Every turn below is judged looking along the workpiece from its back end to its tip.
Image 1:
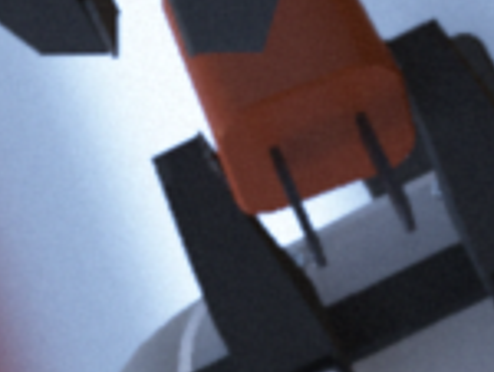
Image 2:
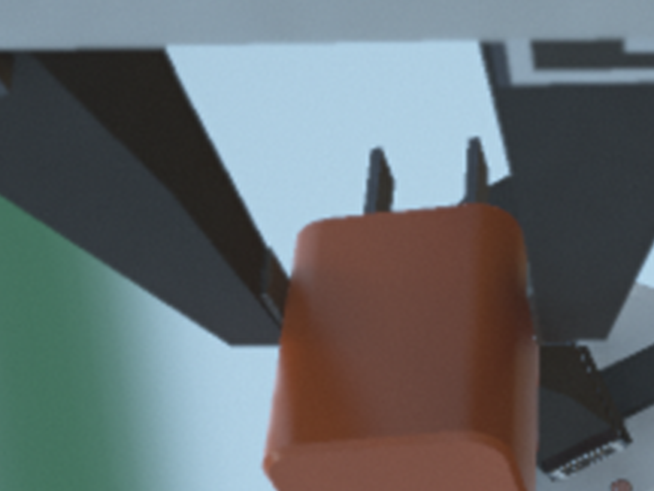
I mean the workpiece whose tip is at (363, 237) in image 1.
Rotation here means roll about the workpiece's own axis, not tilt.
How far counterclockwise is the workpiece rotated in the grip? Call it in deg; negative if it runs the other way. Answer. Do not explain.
7.0
